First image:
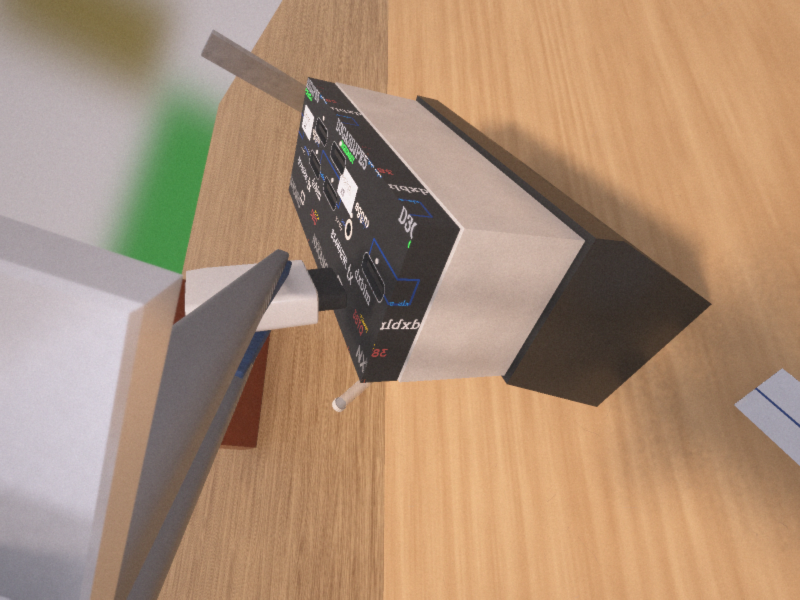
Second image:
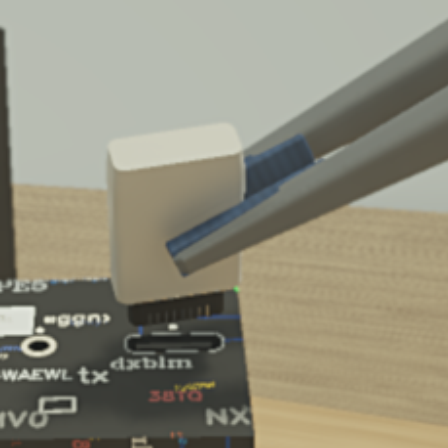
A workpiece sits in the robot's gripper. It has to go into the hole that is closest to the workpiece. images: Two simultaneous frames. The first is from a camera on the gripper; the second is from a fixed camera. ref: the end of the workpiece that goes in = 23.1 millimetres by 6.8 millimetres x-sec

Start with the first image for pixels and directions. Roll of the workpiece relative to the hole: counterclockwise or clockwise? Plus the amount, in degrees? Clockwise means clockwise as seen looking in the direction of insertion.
Counterclockwise, 10°
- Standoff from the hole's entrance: 12 mm
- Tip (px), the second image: [175, 312]

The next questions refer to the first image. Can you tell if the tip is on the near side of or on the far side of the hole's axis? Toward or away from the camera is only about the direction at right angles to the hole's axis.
Far side

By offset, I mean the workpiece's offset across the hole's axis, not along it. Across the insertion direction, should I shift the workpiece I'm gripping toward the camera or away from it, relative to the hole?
I should shift it toward the camera.
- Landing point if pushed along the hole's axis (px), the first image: [369, 287]
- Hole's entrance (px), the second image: [173, 342]
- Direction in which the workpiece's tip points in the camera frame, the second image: [0.13, 0.73, 0.67]
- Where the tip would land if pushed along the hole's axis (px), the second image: [176, 354]

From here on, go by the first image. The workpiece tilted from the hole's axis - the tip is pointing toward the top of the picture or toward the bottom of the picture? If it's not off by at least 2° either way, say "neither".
Up

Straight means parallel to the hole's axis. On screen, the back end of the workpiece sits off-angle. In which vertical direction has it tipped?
Down
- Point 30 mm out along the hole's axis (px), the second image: [172, 239]
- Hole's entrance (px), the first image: [372, 276]
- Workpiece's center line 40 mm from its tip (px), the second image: [174, 181]
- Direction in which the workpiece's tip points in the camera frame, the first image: [0.94, -0.11, 0.33]
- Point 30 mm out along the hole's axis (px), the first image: [291, 272]

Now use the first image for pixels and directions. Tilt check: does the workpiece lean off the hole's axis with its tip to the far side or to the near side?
Near side

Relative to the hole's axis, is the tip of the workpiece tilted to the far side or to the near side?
Near side
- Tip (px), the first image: [338, 286]
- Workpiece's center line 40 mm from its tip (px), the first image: [220, 299]

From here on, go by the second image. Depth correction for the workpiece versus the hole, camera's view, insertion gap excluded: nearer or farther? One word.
farther

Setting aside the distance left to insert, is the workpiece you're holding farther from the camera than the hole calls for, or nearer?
Nearer
